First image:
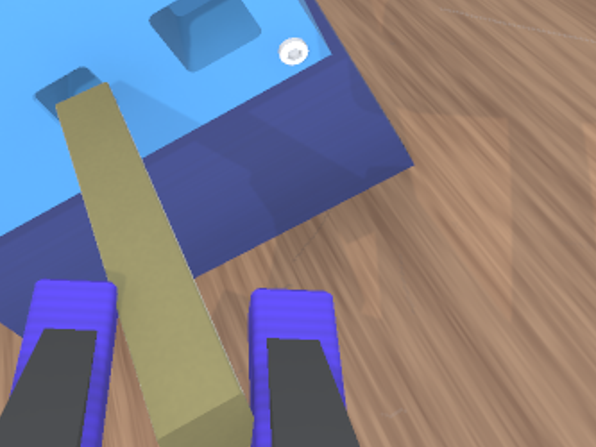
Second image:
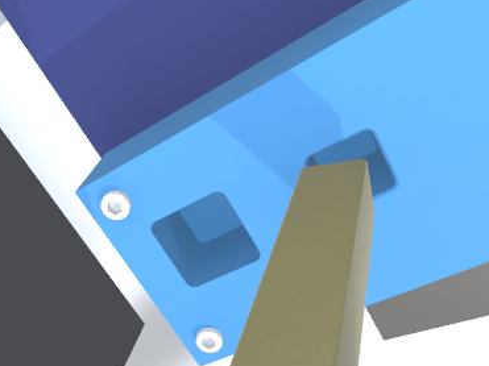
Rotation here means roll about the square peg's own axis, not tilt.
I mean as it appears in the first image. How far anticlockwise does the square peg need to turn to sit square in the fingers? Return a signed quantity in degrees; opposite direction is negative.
-19

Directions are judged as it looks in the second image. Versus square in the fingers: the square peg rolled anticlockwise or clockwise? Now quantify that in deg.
Anticlockwise, 19 degrees

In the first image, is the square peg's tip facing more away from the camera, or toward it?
Away

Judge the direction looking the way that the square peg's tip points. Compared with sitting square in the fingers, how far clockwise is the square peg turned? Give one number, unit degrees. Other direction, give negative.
-19

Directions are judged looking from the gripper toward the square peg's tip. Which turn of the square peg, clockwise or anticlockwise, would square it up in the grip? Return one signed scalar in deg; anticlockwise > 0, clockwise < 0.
-19
